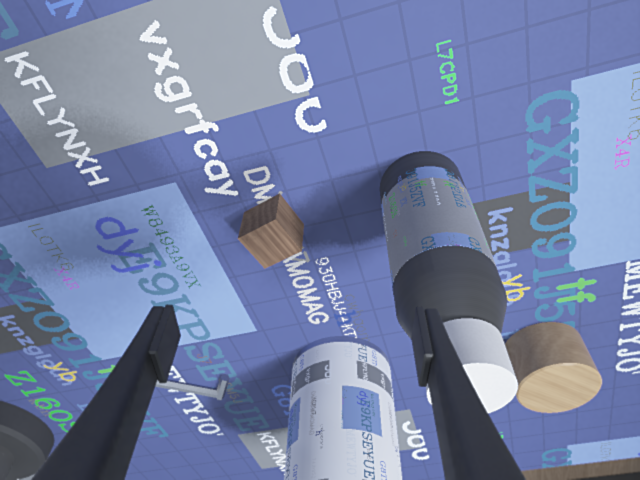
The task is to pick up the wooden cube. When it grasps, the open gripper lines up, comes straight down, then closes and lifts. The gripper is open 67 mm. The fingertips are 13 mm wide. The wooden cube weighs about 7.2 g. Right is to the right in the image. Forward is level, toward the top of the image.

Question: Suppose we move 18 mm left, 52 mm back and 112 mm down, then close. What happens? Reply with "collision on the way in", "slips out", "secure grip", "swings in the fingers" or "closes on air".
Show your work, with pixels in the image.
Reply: Open fingertips: [211, 228] and [339, 229]
Their height above the table: 7 mm
Way in: clear.
The fingers overlap it by 16 mm from their tips.
Width at the pads: 30 mm
Once gripped, the pads press on it head-on.
Weight: about 7.2 g
Center of mass: [272, 231], 2 mm horizontally from the middle of where it's gripped
The pads can hold that.
Answer: secure grip

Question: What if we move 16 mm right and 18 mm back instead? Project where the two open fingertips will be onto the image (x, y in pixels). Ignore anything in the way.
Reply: [239, 361] and [458, 363]

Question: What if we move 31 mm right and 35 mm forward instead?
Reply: [278, 220] and [559, 222]

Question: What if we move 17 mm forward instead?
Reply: [166, 274] and [420, 276]

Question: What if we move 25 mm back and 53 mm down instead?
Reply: [220, 264] and [389, 265]

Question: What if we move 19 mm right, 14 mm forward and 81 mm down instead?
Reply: [270, 142] and [441, 142]

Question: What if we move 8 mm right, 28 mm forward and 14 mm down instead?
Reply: [203, 209] and [450, 211]

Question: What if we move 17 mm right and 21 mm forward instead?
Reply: [228, 264] and [488, 266]

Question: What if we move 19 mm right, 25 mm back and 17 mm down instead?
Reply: [257, 333] and [453, 335]
